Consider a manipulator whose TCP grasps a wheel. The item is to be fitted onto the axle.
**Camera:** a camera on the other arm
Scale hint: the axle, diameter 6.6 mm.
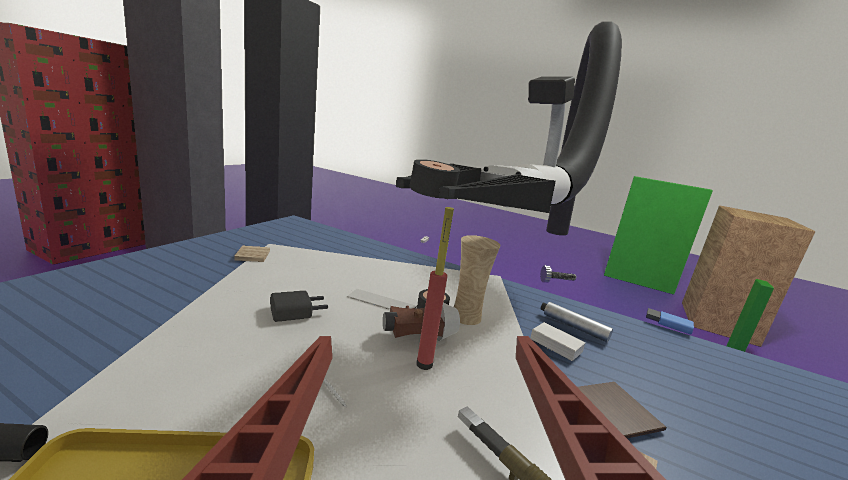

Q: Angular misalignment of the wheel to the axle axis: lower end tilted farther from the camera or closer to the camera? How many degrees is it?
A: 3.4° farther
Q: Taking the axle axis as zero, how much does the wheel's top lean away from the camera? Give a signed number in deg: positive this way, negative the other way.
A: -3.4
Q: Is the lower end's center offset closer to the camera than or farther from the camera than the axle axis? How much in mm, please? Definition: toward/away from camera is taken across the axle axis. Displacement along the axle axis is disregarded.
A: Can't tell exactly from this view: somewhere between 4.0 mm closer and 10.0 mm farther. I'd look again from closer, or from another side.
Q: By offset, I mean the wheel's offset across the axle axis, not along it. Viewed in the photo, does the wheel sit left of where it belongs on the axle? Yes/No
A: Yes
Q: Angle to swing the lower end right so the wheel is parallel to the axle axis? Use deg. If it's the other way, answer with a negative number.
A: +3.4
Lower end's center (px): (431, 191)
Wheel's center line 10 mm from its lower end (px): (434, 178)
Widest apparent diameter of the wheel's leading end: 46 px
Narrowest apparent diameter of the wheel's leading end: 11 px
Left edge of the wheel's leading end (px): (409, 186)
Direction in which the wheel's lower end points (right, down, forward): [-0.19, 0.91, 0.37]
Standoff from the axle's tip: 10.5 mm
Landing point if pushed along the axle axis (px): (429, 205)
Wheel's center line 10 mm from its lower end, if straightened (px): (433, 177)
